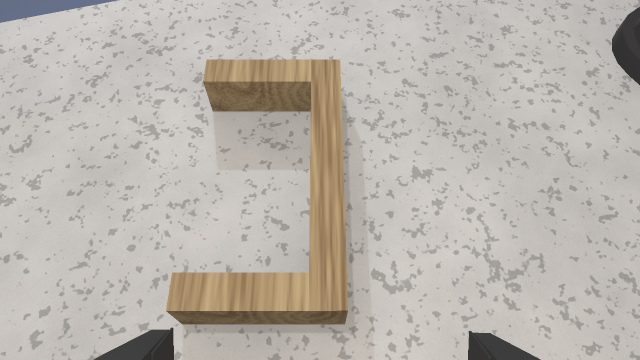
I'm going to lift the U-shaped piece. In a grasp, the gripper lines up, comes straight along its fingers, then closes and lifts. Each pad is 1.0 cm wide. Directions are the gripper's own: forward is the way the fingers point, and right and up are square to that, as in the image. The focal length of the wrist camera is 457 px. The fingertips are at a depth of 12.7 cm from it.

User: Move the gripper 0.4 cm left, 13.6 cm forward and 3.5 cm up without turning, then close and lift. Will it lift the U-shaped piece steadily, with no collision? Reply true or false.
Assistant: true

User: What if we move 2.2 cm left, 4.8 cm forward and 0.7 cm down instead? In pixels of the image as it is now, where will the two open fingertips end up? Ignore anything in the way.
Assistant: [156, 306] and [369, 308]

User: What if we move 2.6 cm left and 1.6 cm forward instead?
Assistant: [107, 320] and [368, 323]

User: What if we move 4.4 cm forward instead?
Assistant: [211, 291] and [430, 293]
